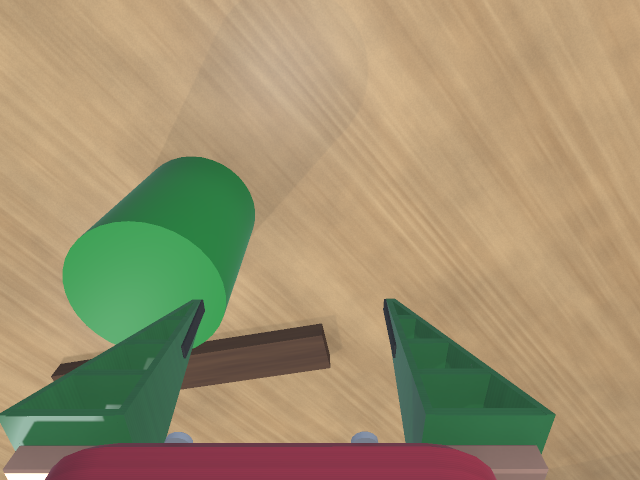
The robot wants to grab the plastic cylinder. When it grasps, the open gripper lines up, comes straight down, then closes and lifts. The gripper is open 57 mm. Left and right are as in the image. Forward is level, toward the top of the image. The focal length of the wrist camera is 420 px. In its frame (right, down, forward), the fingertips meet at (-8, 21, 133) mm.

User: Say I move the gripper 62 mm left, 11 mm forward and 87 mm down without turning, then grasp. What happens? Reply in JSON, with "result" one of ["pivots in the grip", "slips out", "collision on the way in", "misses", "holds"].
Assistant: {"result": "collision on the way in"}

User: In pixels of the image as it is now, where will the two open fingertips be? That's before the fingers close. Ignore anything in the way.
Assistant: (119, 180) and (235, 179)

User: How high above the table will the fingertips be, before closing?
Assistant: 35 mm

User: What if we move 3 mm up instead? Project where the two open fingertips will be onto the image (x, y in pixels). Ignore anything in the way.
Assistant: (201, 310) and (384, 310)

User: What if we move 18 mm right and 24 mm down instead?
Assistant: (270, 265) and (424, 264)

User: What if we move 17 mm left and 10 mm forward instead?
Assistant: (145, 277) and (331, 276)

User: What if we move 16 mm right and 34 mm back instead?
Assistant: (261, 382) and (421, 382)
